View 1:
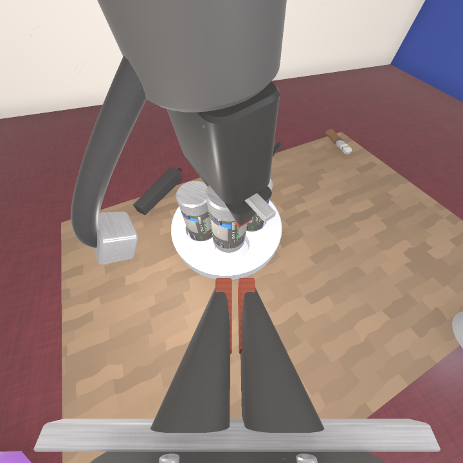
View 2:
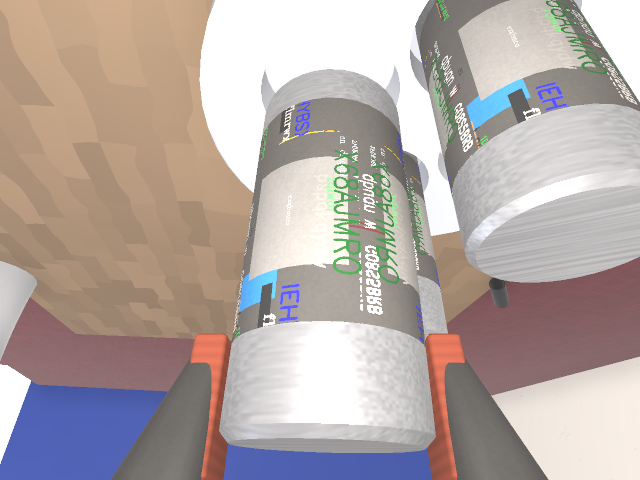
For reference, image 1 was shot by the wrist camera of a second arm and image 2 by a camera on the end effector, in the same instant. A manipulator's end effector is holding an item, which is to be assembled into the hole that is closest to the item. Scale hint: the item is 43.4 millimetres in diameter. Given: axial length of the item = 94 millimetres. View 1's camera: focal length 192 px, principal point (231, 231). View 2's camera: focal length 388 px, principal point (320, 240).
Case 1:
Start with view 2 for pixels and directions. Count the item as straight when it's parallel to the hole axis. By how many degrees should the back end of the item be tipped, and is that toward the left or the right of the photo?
2°, toward the right.

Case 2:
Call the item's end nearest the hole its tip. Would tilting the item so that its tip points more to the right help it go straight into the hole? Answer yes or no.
no

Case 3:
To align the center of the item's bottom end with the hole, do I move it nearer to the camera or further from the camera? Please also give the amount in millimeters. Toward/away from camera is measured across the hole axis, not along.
Further, 5.5 mm

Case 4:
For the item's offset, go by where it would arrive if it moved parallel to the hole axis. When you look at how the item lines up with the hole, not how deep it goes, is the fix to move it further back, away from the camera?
Yes
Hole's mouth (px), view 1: (232, 243)
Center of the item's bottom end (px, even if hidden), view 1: (228, 238)
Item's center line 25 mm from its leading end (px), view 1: (228, 229)
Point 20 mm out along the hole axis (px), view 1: (232, 237)
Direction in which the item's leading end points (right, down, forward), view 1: [-0.01, 0.51, 0.86]
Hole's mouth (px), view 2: (330, 97)
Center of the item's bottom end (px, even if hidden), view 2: (331, 124)
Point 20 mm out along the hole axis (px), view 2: (331, 135)
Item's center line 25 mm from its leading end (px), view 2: (330, 183)
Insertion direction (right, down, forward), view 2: [0.00, -0.85, 0.52]
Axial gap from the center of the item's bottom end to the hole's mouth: 20.5 mm
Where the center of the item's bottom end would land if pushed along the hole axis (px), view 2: (330, 84)
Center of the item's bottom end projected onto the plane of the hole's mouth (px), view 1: (229, 245)

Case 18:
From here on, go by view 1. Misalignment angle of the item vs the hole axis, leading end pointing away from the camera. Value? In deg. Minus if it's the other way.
1

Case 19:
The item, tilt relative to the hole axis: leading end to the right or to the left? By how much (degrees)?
Left, 1°
